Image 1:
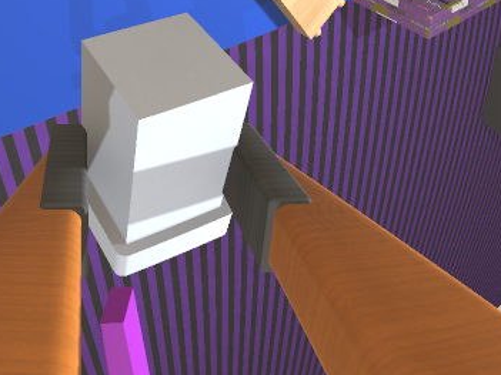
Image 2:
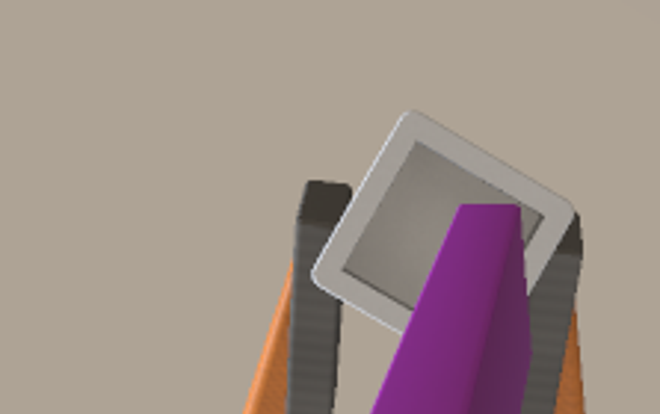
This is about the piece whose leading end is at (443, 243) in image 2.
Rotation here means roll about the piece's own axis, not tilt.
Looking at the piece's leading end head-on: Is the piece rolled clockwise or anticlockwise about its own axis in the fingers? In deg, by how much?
24 degrees clockwise

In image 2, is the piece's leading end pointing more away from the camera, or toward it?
toward

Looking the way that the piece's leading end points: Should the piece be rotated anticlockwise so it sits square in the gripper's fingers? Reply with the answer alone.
no

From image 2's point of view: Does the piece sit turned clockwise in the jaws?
yes
